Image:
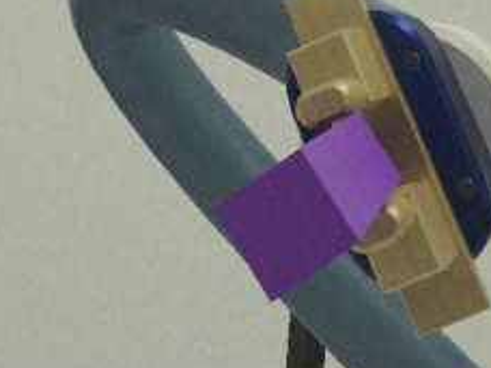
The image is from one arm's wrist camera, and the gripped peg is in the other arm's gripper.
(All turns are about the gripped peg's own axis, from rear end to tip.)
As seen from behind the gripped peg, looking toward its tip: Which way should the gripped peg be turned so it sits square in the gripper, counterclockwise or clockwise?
counterclockwise
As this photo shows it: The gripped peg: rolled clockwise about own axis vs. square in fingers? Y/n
no
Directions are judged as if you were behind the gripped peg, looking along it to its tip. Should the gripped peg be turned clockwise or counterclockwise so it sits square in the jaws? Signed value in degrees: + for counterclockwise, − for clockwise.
11
